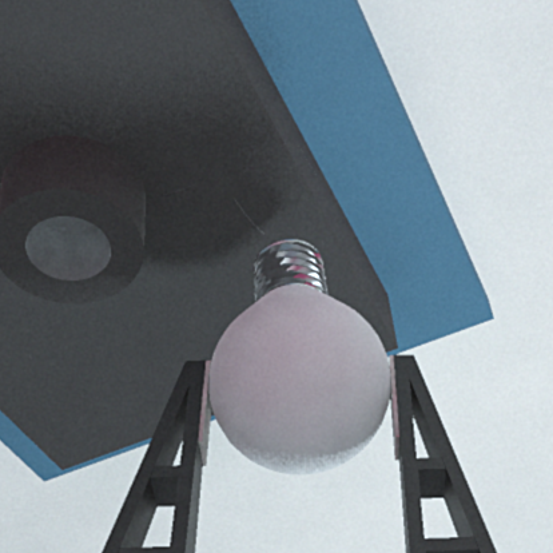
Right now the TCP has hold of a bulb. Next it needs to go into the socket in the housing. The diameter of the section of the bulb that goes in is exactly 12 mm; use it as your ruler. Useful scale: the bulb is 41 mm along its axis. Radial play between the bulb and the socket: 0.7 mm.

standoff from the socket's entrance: 1.8 mm
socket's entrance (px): (68, 249)
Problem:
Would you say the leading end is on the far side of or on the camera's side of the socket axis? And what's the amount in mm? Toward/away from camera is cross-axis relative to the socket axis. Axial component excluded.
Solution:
far side, 1.0 mm
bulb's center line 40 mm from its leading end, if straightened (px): (306, 447)
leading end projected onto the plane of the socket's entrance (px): (287, 258)
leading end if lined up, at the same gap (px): (67, 256)
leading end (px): (288, 265)
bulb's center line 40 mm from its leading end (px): (306, 445)
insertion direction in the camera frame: [-0.11, -0.73, 0.68]
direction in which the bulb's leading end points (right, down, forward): [-0.11, -0.72, 0.69]
